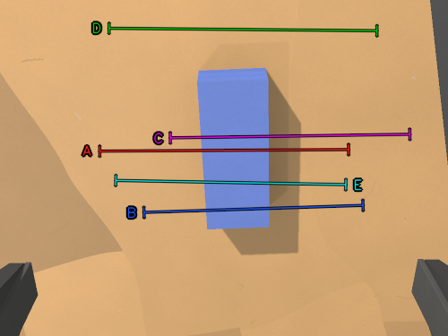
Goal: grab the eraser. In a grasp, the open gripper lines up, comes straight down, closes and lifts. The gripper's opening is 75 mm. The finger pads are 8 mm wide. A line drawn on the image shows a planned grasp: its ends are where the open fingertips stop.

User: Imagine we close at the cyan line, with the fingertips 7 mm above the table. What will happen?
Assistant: It's held firmly, and lifts cleanly.
